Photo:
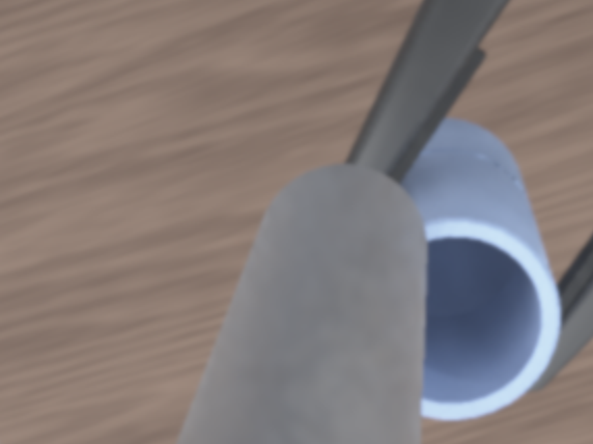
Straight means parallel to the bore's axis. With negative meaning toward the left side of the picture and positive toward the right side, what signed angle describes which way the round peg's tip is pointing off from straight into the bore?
+2°
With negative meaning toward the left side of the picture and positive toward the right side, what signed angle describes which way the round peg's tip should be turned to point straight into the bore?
-2°
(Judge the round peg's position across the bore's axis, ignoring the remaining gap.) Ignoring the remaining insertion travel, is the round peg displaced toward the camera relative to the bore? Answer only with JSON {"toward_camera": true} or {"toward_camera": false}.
{"toward_camera": true}
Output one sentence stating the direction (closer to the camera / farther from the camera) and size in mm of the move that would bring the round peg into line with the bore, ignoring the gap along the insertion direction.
Move it 11.4 mm farther from the camera.
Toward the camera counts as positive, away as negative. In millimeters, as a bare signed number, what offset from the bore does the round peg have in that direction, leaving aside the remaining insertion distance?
11.4
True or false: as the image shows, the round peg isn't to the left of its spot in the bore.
False
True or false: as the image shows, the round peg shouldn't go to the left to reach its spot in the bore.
True
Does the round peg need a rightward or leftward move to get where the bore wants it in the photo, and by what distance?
Rightward, 12.2 mm
